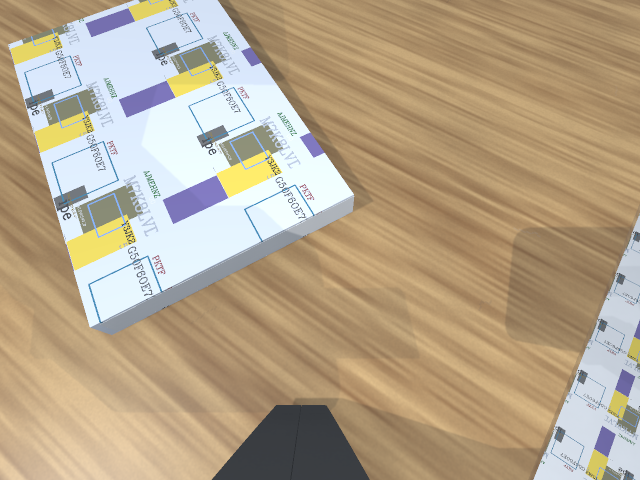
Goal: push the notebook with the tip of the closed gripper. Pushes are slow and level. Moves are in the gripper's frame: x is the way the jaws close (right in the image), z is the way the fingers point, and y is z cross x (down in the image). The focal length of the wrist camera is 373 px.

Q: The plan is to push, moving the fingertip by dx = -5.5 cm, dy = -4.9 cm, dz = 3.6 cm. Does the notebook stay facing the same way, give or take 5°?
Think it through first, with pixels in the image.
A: The push goes from (301, 410) to (142, 213).
In the image, it goes mostly up.
The center of mass is at (165, 120).
The push's line passes left of the center of mass.
Pushing up, left of the center of mass, turns it clockwise.
Answer: No
